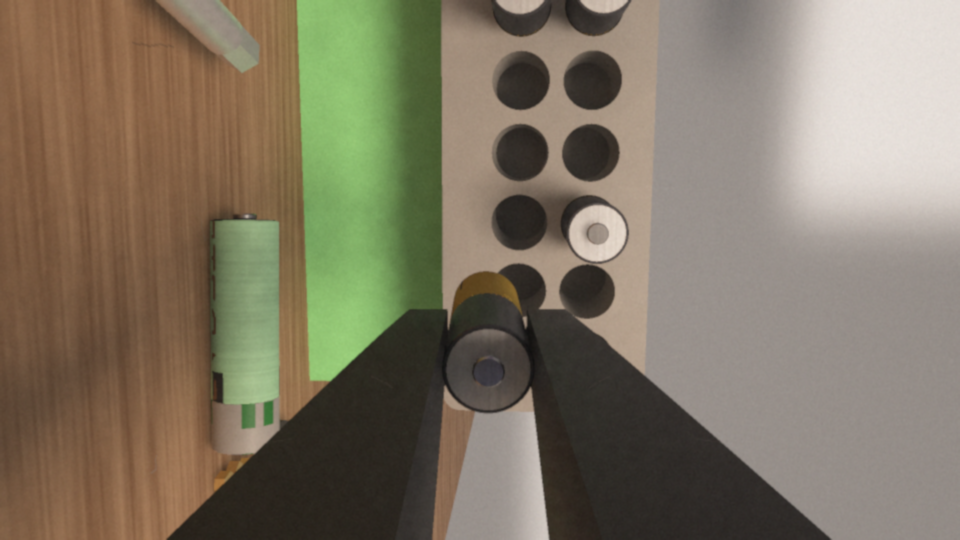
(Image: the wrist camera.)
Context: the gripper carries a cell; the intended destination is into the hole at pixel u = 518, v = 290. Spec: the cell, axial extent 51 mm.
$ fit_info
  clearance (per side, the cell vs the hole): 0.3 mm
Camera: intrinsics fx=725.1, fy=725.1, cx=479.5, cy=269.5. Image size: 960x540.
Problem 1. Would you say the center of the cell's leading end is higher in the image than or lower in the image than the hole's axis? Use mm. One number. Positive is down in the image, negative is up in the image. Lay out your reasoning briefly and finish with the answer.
Tip at (485, 302), hole at (518, 290)
Gap along the axis ≈ 34.5 mm
Pushed straight in, it lands at (493, 276)
Its miss has a component of 13.4 px up in the image
Scale that way ≈ 3.67 px/mm
Offset = 13.4 / 3.67 = 3.7 mm
So: -3.7
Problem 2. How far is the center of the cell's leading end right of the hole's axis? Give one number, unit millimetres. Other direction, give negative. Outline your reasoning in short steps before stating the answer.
Tip at (485, 302), hole at (518, 290)
Gap along the axis ≈ 34.5 mm
Pushed straight in, it lands at (493, 276)
Its miss has a component of 24.9 px left
Scale that way ≈ 3.73 px/mm
Offset = 24.9 / 3.73 = 6.7 mm
So: -6.7
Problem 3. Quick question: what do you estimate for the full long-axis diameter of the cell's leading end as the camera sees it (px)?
64 px
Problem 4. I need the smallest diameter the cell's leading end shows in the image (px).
63 px
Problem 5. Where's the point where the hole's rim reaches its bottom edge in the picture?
(518, 317)
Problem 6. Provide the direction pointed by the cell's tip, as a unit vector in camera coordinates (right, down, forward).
[0.00, -0.16, 0.99]
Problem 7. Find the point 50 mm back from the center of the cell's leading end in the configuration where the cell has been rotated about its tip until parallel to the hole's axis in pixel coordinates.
(465, 367)
